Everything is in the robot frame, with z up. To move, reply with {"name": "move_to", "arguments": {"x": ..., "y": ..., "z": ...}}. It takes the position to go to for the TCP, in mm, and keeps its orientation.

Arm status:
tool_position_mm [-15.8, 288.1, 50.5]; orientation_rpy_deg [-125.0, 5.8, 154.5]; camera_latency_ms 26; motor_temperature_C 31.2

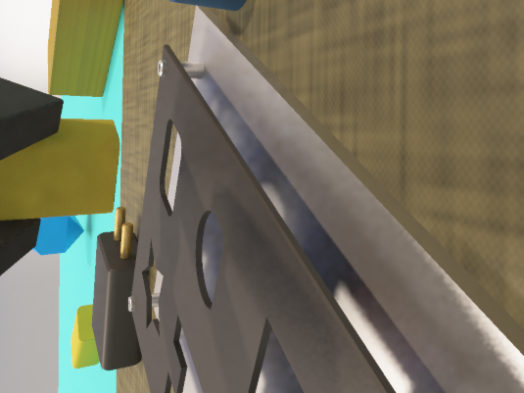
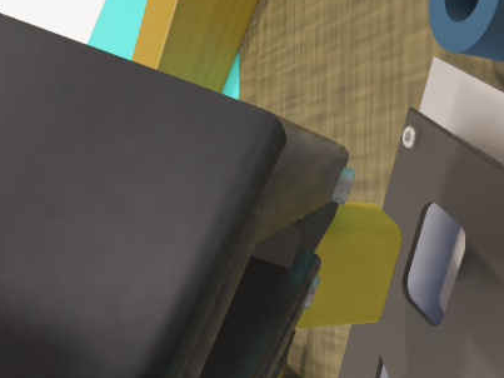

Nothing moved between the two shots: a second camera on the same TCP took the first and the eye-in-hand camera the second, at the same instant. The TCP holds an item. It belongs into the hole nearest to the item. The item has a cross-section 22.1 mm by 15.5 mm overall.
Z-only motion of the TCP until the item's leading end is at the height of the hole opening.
{"name": "move_to", "arguments": {"x": -15.8, "y": 288.1, "z": 36.2}}
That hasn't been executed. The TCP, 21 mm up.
{"name": "move_to", "arguments": {"x": -15.8, "y": 288.1, "z": 71.5}}
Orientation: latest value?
[-125.0, 5.8, 154.5]
